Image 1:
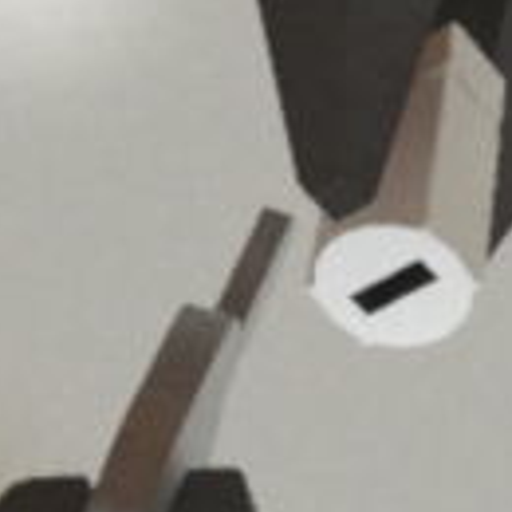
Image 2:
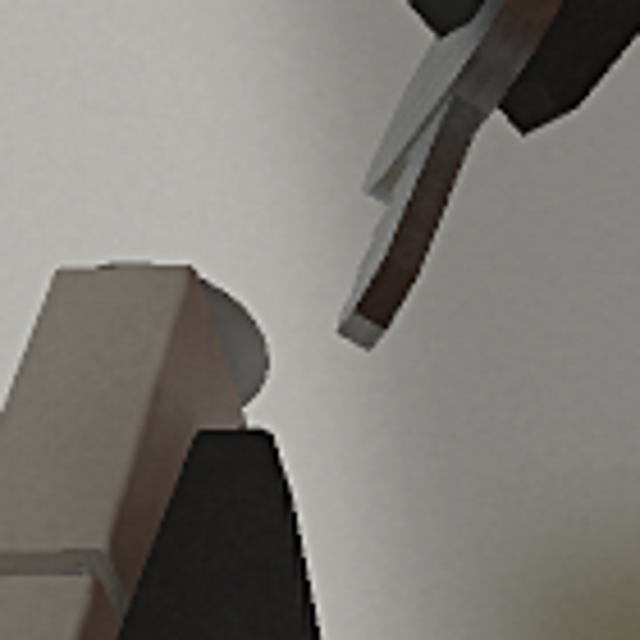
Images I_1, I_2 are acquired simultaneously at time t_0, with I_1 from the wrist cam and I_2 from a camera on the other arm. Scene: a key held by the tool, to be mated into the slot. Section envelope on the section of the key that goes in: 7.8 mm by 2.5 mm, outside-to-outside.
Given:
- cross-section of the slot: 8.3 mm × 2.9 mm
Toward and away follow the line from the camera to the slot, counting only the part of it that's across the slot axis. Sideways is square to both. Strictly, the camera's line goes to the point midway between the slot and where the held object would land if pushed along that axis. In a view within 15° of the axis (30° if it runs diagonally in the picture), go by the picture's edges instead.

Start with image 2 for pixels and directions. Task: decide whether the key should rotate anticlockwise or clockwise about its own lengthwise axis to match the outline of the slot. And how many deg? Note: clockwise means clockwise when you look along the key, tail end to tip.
clockwise, 38 degrees
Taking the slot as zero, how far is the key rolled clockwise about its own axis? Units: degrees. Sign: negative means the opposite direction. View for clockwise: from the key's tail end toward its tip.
-38
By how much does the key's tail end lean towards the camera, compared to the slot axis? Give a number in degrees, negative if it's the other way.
0
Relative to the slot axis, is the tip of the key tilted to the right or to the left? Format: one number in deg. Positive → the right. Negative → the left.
-7
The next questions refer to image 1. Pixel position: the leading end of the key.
(279, 226)
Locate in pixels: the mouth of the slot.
(393, 287)
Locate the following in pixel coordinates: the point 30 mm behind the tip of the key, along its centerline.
(169, 464)
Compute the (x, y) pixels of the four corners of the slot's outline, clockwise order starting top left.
(346, 296), (419, 256), (440, 278), (368, 317)
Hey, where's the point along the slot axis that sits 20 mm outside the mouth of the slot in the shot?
(368, 445)
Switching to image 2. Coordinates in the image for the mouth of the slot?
(155, 347)
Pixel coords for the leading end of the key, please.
(361, 331)
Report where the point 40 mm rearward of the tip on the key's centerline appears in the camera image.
(495, 8)
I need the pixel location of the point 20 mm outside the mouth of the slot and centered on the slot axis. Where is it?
(218, 150)
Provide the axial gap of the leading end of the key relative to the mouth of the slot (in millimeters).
3 mm
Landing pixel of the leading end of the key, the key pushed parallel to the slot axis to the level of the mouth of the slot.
(354, 364)
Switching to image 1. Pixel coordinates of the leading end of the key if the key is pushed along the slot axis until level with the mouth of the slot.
(284, 204)
